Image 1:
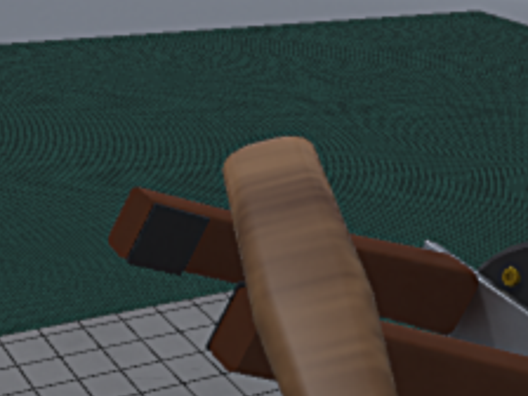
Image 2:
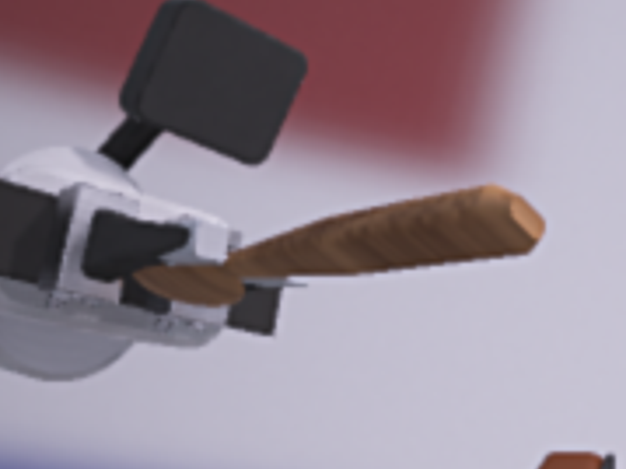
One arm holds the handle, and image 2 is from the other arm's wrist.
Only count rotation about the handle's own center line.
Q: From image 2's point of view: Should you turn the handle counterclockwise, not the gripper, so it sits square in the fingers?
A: yes

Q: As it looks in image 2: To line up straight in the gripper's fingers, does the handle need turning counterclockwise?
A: yes

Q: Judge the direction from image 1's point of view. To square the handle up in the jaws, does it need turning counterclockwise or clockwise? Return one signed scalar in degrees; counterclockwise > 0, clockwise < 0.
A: -18
